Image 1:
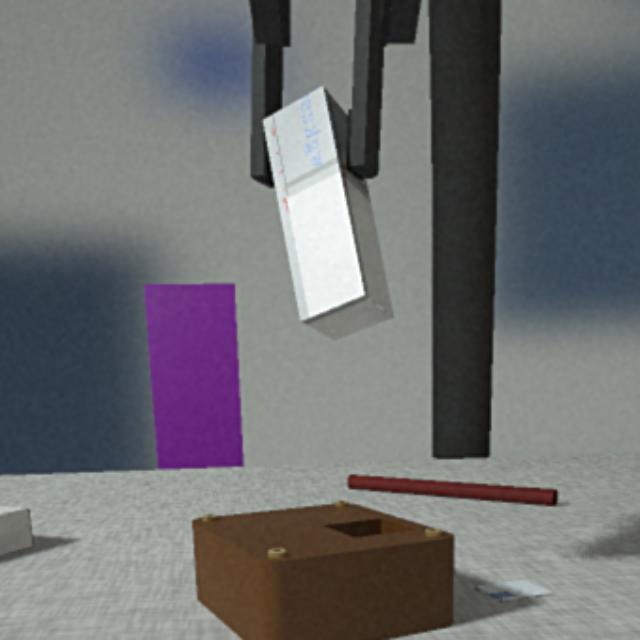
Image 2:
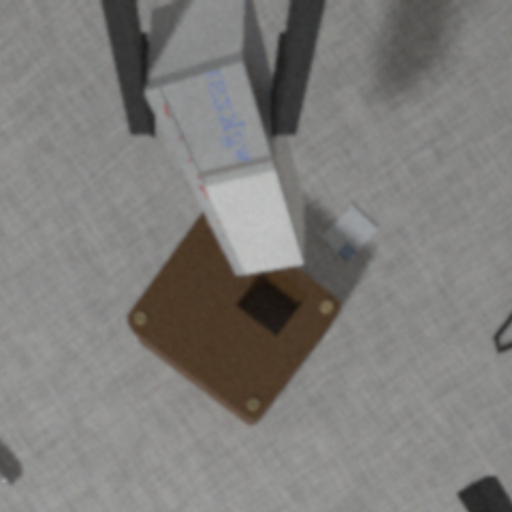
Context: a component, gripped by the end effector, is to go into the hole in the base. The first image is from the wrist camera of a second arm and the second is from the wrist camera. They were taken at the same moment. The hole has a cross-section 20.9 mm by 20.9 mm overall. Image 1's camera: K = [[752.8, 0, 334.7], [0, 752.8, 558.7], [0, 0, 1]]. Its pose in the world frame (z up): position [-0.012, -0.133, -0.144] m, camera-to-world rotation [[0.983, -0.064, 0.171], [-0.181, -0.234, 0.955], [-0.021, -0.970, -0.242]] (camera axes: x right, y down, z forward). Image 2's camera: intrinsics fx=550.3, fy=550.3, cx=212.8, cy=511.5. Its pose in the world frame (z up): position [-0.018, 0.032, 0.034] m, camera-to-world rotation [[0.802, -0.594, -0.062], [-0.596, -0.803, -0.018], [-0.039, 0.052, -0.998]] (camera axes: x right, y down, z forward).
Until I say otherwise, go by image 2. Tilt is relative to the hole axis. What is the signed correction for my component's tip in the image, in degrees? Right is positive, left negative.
-19.3°
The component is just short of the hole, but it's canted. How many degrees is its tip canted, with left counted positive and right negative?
-19.3°
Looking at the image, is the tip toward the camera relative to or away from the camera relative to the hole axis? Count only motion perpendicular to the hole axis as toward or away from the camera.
Toward
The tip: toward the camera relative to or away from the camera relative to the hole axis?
Toward
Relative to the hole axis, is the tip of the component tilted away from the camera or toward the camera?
Toward
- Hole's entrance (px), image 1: (368, 527)
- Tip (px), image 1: (348, 319)
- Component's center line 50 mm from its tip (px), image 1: (316, 154)
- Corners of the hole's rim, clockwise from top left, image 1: (322, 525), (381, 518), (417, 529), (354, 537)
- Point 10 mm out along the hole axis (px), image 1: (368, 494)
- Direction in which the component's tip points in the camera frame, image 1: [0.18, 0.98, -0.11]
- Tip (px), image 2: (270, 240)
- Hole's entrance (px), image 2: (272, 299)
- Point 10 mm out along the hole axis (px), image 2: (273, 290)
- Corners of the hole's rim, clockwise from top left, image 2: (267, 262), (309, 294), (276, 336), (235, 305)
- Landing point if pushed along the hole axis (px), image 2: (260, 305)
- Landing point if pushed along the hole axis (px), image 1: (351, 527)
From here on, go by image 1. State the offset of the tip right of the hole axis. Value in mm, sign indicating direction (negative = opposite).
-5
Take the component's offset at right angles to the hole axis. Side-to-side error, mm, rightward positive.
-5 mm
